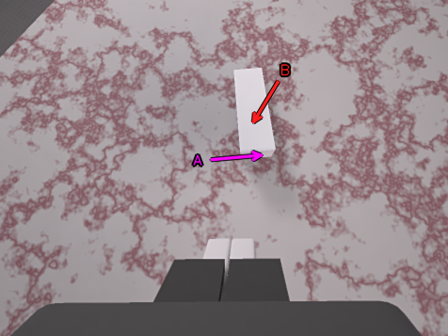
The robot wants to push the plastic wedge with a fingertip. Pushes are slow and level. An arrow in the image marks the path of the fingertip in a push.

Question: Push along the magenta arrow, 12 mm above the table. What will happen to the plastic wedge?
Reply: It slides, and turns counterclockwise by about 40° (seen from above).
